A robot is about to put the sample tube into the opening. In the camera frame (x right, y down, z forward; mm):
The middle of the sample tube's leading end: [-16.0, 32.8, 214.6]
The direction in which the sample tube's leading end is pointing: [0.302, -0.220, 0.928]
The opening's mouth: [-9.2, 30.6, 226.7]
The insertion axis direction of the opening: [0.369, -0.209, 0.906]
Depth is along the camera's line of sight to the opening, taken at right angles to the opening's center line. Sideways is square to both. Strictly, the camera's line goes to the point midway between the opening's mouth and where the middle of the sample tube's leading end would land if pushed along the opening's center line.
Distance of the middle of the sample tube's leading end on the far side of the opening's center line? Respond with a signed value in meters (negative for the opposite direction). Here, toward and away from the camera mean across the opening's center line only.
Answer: 0.0009

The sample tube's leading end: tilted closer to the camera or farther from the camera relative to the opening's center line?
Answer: farther

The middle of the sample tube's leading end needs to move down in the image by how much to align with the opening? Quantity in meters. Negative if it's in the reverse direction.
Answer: 0.0017

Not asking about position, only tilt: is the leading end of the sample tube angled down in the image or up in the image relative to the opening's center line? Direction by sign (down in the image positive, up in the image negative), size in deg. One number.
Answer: -3.0
